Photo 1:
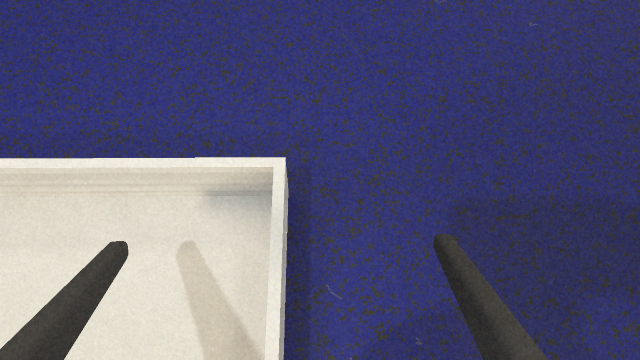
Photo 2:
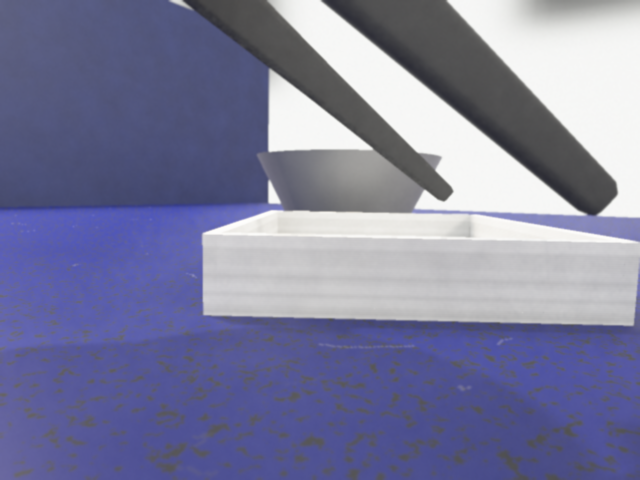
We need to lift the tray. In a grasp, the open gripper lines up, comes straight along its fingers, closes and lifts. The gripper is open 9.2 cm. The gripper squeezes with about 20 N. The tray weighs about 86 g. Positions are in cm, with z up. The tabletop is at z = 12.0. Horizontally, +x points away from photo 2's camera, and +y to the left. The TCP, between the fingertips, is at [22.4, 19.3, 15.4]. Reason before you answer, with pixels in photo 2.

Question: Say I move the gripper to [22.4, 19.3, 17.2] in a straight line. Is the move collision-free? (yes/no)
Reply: Path of the gripper's tip: [496, 198] to [500, 130]
Height above the table: 3.4 cm to 5.2 cm
Nothing is in the way.
Answer: yes
